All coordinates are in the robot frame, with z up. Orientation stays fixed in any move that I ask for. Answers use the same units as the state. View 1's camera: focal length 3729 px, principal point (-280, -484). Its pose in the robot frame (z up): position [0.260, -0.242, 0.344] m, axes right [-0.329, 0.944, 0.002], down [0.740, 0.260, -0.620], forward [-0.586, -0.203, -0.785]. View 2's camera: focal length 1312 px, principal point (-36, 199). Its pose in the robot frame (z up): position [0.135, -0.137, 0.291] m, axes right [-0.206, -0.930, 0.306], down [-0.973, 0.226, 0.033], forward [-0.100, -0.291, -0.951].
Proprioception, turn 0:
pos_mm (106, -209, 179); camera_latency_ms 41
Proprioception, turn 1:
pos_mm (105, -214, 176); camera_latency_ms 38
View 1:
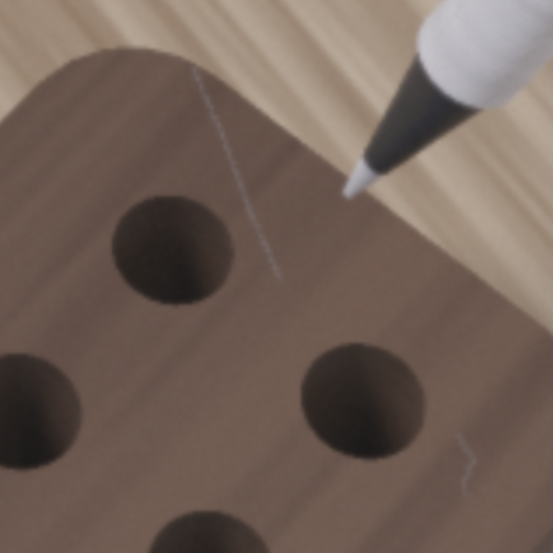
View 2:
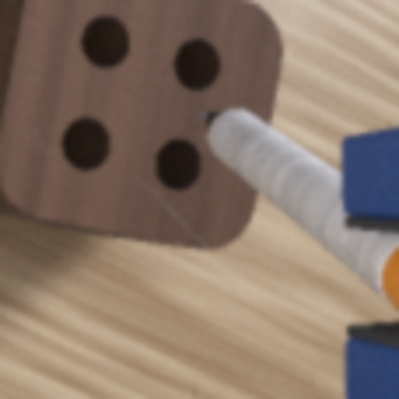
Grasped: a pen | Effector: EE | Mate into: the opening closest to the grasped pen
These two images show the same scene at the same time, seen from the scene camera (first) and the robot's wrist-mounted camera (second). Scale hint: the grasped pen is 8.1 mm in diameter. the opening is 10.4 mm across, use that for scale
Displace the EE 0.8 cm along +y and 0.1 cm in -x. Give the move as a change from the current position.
(-1, 8, 0)
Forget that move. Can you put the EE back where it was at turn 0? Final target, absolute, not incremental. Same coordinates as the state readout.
(106, -209, 179)
